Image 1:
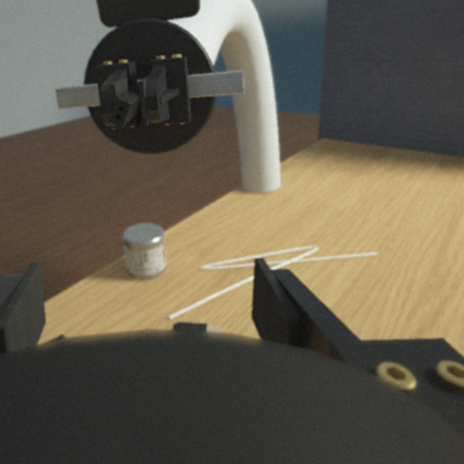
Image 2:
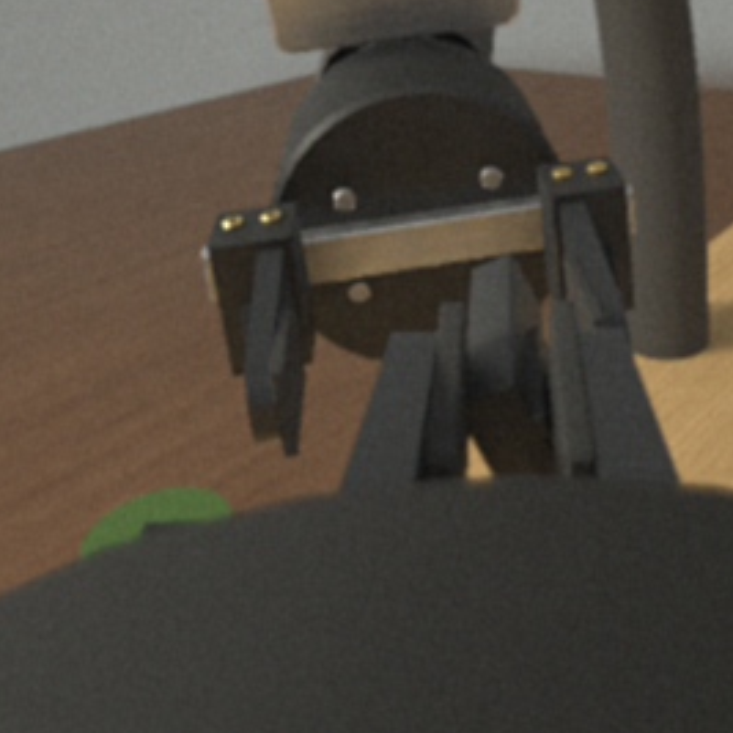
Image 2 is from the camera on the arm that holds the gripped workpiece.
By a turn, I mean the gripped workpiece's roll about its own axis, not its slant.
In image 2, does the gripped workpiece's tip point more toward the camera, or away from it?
Away
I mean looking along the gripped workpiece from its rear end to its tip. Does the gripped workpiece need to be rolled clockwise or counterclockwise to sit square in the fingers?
Clockwise
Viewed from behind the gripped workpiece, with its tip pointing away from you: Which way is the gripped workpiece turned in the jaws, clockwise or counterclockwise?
Counterclockwise
